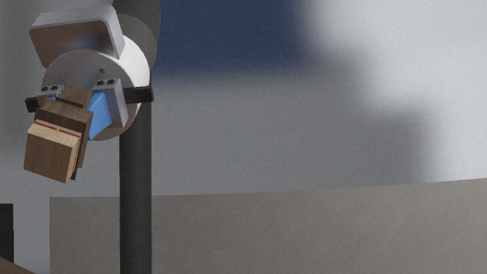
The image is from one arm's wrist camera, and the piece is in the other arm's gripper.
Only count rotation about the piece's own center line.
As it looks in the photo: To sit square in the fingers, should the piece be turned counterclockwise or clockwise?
Counterclockwise
